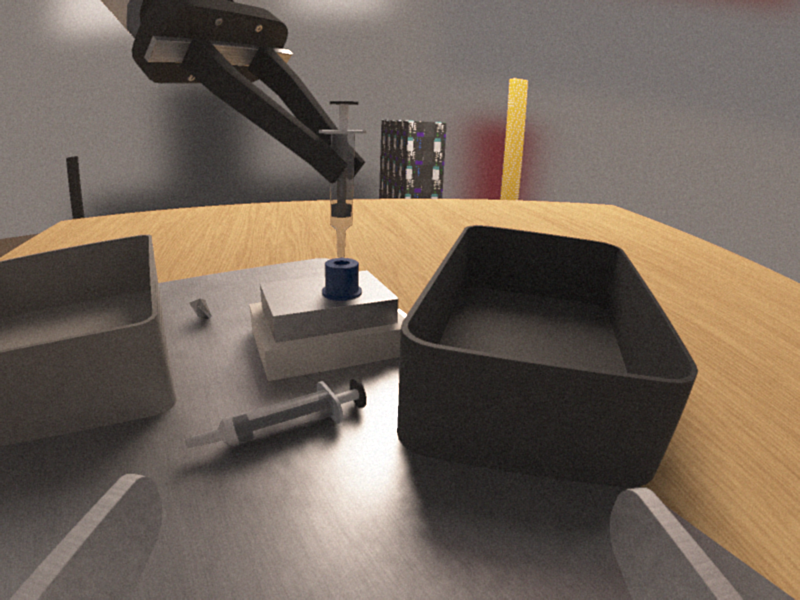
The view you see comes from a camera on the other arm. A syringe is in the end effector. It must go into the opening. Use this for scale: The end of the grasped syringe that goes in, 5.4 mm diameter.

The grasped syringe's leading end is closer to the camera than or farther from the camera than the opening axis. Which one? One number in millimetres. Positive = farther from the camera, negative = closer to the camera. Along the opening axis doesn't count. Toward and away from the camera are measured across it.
-1.4
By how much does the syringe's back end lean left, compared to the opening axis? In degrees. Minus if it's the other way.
-1
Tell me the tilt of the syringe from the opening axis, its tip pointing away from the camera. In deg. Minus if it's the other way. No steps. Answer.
0
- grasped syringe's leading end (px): (340, 256)
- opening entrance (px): (341, 262)
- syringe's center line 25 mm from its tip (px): (341, 212)
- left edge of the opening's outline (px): (333, 262)
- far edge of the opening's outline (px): (341, 260)
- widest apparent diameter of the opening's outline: 16 px
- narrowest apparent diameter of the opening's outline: 5 px
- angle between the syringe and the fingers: 52°
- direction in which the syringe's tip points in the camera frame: [-0.05, 0.92, 0.38]
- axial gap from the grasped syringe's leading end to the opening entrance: 4.0 mm
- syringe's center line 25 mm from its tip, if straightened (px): (340, 212)
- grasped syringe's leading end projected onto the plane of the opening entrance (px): (340, 263)
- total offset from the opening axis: 1.4 mm
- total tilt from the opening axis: 1°
